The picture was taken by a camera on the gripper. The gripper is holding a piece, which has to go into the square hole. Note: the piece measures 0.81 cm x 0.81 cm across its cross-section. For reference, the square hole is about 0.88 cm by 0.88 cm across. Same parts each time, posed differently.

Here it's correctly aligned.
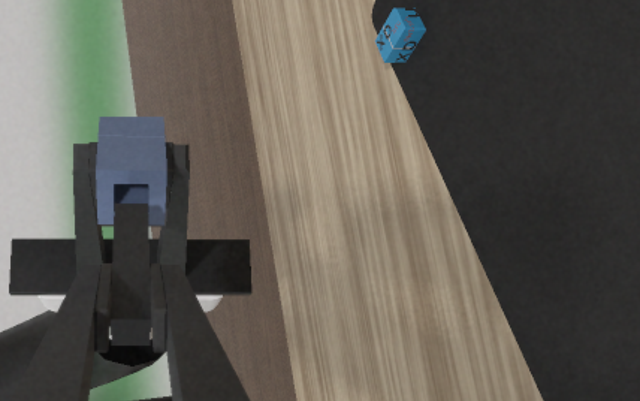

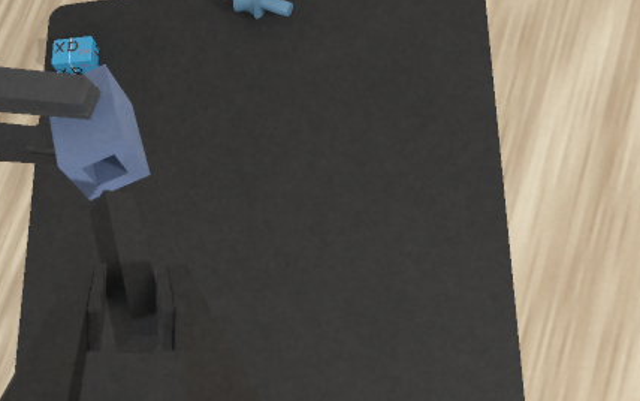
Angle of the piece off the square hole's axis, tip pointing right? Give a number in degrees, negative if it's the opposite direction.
0

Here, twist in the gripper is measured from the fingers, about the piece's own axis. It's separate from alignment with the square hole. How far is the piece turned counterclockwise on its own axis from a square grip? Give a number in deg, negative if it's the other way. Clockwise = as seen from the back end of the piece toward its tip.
-28

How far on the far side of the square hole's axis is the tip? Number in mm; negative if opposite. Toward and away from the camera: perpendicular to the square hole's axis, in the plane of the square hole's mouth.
-1.5

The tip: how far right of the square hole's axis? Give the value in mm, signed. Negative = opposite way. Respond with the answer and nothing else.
-0.1

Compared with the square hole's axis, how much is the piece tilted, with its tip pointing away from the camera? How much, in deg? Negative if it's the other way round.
1

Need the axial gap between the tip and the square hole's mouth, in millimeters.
10.7 mm

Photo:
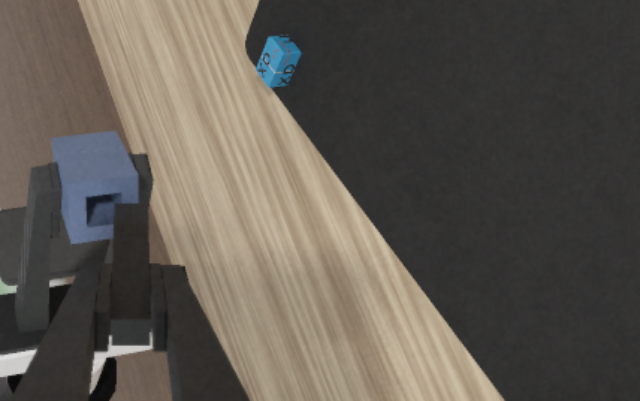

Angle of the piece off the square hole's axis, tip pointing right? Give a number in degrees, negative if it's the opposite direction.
15

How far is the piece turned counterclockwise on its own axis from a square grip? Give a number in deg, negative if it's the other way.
0

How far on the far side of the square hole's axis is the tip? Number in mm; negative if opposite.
2.7

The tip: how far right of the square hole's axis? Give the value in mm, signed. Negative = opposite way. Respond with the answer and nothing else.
5.5

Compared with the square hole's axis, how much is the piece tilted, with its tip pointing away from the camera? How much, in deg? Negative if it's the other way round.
-2

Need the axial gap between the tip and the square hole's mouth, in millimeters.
2.9 mm

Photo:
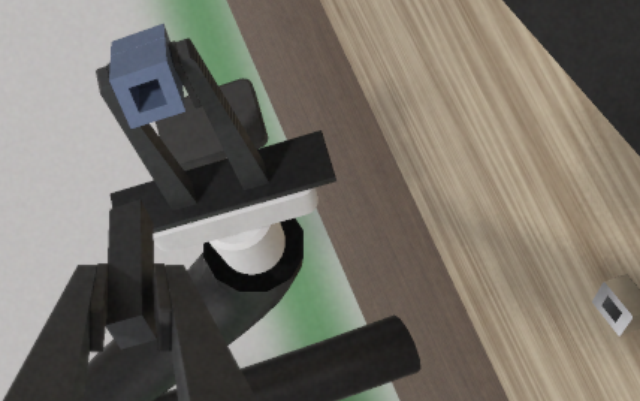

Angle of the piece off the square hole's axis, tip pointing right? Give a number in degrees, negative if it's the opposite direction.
0

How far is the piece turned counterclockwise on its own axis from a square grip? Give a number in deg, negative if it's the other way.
23

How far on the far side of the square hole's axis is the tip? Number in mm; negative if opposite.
5.3

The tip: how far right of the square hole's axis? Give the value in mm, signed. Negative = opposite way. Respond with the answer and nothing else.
-4.8

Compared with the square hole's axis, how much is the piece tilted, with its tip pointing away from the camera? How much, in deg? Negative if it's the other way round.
0

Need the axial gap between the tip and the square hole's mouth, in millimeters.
47.9 mm
